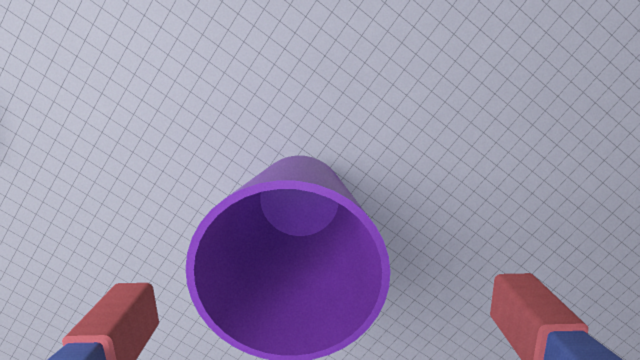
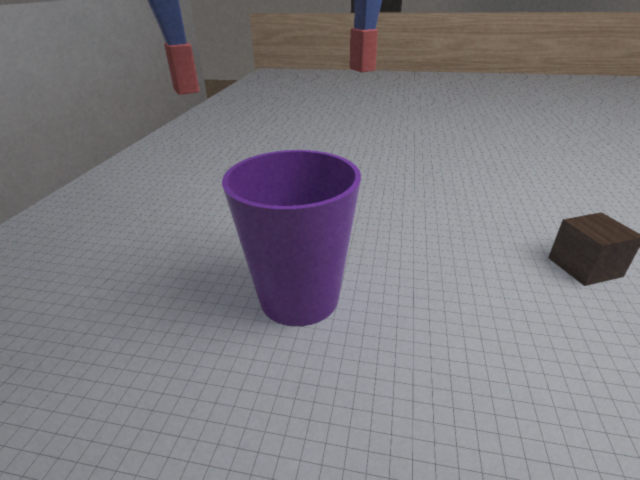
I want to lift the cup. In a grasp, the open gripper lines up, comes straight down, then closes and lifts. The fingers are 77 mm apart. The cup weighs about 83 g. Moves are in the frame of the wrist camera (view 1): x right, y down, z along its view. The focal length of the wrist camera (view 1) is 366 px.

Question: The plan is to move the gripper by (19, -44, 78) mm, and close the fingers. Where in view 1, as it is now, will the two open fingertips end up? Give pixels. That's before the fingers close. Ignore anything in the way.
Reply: (278, 145) and (452, 140)

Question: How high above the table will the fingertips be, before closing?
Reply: 81 mm

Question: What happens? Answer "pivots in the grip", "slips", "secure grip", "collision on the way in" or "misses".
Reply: misses
